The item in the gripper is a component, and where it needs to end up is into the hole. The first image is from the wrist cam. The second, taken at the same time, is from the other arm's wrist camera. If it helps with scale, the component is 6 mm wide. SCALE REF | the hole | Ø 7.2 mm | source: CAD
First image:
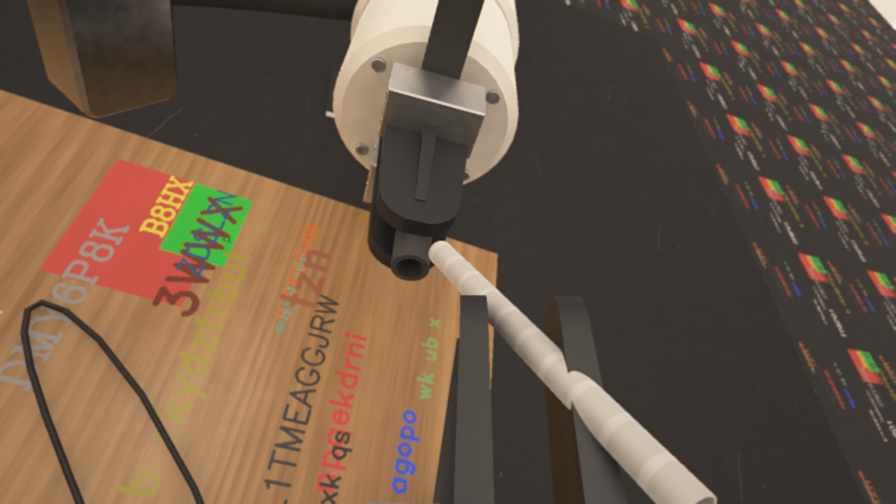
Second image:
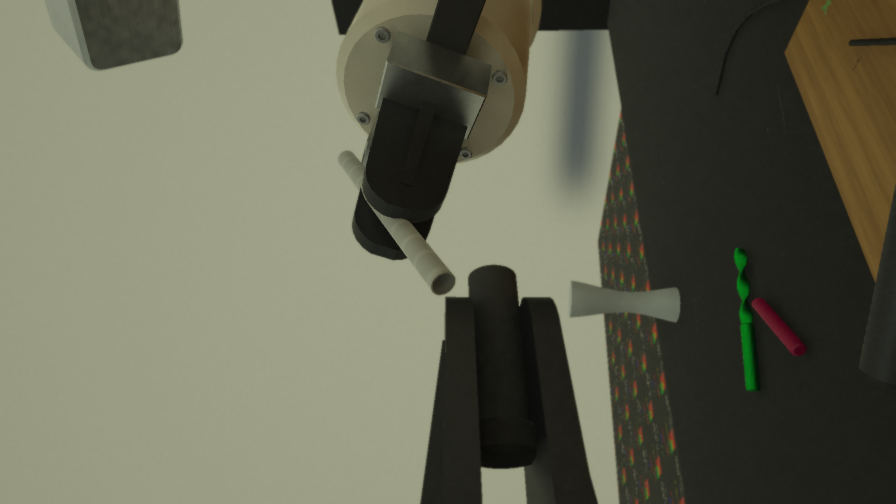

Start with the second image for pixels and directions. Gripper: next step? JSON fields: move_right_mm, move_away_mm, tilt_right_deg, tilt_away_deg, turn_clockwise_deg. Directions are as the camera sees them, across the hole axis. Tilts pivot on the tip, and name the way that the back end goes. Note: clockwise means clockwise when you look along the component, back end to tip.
{"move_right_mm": 10.5, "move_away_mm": -4.8, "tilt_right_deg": 25, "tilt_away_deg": -21, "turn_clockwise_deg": 0}
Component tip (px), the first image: [439, 252]
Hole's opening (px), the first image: [409, 268]
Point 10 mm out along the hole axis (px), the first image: [406, 298]
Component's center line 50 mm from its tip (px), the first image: [559, 372]
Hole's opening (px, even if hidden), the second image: [492, 278]
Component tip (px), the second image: [443, 283]
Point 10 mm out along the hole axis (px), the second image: [489, 240]
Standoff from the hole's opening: 1.9 mm
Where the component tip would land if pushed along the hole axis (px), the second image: [443, 291]
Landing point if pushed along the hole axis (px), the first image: [440, 246]
